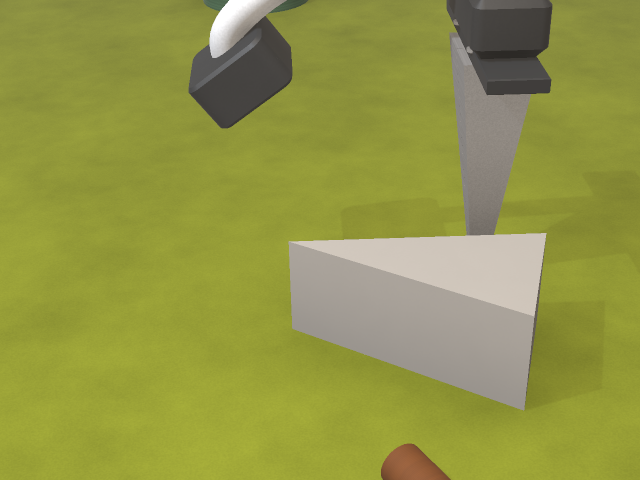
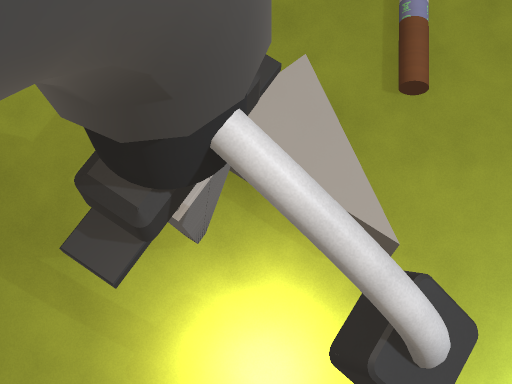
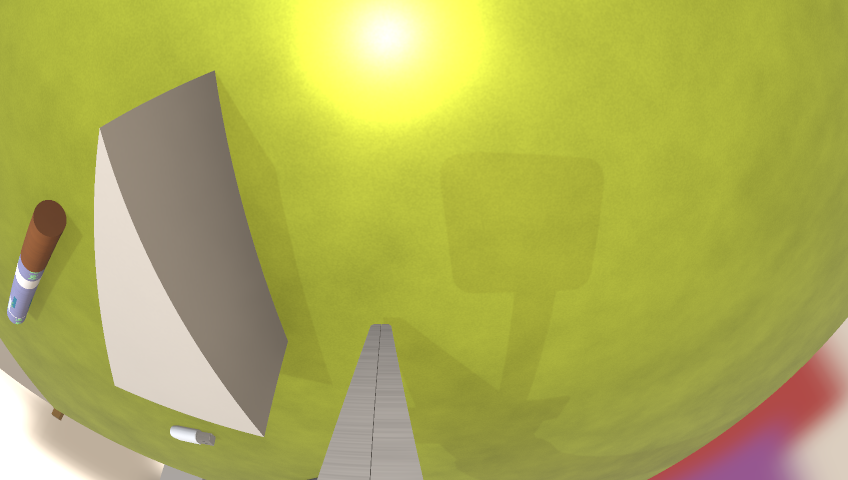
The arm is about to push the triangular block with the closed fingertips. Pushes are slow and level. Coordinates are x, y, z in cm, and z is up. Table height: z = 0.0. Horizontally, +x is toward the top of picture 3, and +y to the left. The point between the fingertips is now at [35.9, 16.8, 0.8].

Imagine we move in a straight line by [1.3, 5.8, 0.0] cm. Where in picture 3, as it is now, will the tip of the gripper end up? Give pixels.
[216, 299]

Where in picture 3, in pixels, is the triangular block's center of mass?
[187, 308]

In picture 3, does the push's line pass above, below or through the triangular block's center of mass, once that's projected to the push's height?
Below it

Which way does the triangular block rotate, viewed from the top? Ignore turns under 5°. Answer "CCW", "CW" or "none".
CW
